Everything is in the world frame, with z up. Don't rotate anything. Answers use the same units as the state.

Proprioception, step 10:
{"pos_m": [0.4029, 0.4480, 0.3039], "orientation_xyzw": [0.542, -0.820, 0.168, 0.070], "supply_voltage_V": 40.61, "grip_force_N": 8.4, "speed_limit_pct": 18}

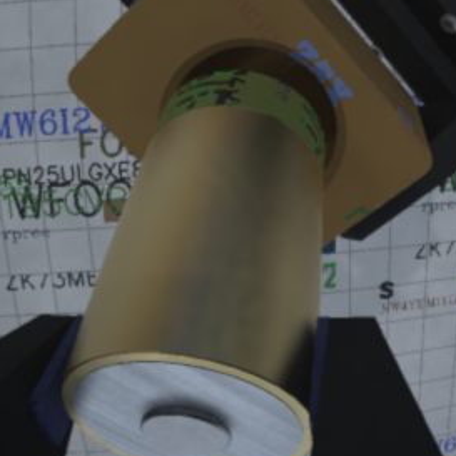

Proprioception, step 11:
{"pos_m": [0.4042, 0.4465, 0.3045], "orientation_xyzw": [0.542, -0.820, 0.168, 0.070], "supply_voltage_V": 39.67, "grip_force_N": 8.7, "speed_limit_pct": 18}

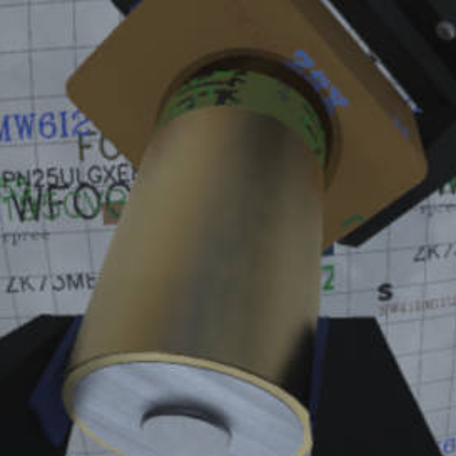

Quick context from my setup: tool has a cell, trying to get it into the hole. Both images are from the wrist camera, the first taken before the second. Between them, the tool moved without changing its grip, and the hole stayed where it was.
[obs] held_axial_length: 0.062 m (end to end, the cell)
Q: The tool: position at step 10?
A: [0.4029, 0.4480, 0.3039]
